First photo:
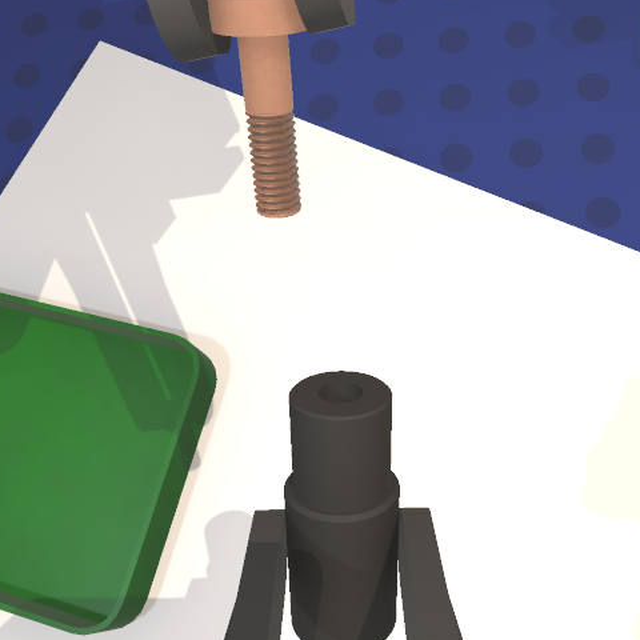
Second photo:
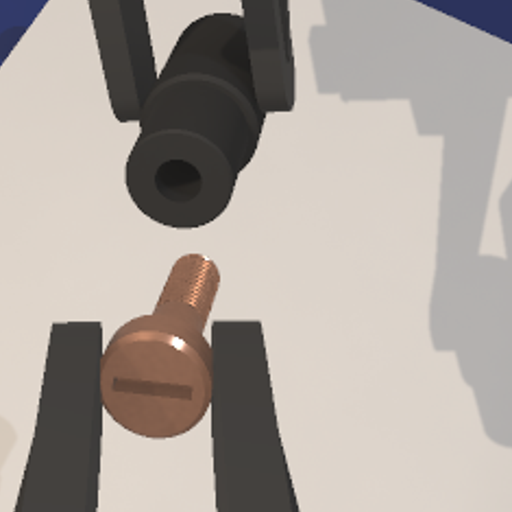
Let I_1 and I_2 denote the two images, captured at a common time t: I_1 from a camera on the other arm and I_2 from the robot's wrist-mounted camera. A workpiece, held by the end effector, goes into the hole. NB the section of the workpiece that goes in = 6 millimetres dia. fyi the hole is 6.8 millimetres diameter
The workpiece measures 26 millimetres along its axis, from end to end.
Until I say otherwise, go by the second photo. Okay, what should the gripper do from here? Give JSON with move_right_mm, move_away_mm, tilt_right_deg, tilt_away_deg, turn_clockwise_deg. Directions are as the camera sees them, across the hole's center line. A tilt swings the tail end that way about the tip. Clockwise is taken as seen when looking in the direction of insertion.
{"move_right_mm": -6.2, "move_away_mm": 4.7, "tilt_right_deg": 2, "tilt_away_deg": 8, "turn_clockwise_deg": 0}
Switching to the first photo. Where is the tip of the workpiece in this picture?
(279, 210)
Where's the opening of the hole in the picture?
(340, 392)
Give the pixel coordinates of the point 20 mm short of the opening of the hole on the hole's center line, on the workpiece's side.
(338, 263)
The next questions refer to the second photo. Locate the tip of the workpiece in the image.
(195, 276)
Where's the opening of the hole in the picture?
(178, 181)
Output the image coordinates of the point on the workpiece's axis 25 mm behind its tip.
(154, 383)
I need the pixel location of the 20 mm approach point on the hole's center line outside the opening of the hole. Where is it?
(148, 255)
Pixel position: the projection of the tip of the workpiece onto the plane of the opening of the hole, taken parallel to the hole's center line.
(230, 168)
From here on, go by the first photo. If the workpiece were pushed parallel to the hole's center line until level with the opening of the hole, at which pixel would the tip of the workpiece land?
(288, 397)
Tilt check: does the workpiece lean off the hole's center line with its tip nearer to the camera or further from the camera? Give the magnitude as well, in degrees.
Further, 8°
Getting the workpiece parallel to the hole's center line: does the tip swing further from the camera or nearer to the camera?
Nearer
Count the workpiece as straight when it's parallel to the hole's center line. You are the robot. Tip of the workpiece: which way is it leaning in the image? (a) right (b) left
a
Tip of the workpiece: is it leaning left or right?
Right.
